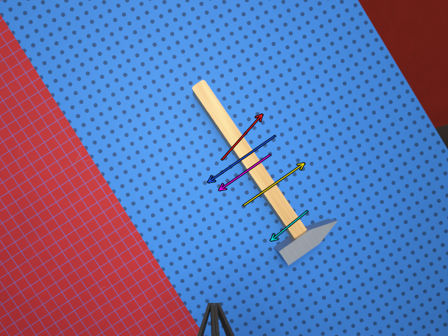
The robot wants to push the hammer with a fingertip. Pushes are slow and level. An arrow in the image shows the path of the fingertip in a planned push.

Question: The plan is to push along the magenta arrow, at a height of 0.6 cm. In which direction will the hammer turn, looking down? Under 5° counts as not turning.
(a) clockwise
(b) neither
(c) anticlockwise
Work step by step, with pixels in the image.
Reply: The push goes from (270, 154) to (219, 189).
In the image, it goes mostly left.
The center of mass is at (293, 228).
The push's line passes above the center of mass.
Pushing left, above the center of mass, turns it counterclockwise.
Answer: c
